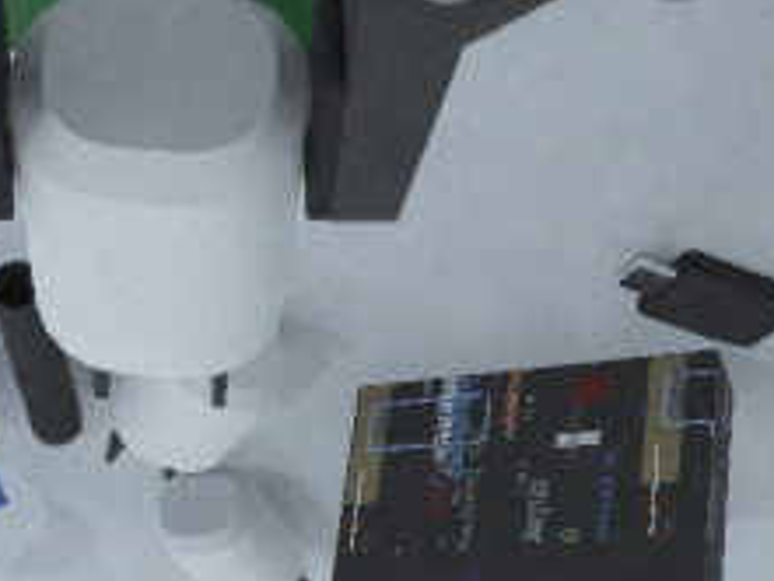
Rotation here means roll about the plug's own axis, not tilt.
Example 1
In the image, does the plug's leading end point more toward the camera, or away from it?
away
